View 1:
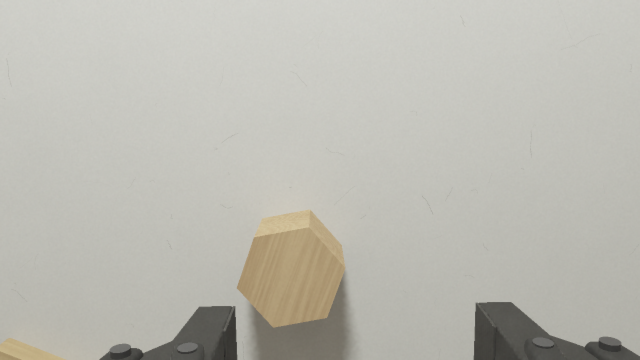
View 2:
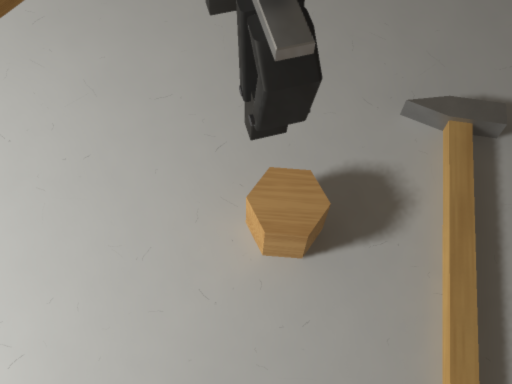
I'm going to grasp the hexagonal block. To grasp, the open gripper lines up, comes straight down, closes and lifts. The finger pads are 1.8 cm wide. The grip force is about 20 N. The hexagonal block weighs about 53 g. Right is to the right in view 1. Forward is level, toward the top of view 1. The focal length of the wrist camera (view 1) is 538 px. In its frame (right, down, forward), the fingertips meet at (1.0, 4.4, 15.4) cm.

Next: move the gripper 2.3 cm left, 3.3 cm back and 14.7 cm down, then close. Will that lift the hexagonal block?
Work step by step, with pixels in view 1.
Open fingertips: (236, 274) and (356, 272)
Their height above the table: 1.4 cm
Way in: clear.
The fingers overlap it by 2.9 cm from their tips.
Width at the pads: 5.3 cm
Once gripped, the pads press on it about 10° from head-on.
Weight: about 53 g
Center of mass: (292, 265), 0.7 cm horizontally from the middle of where it's gripped
The pads can hold that.
Answer: Yes

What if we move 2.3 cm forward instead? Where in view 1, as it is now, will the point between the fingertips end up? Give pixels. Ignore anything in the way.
(356, 256)

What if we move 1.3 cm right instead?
(401, 334)
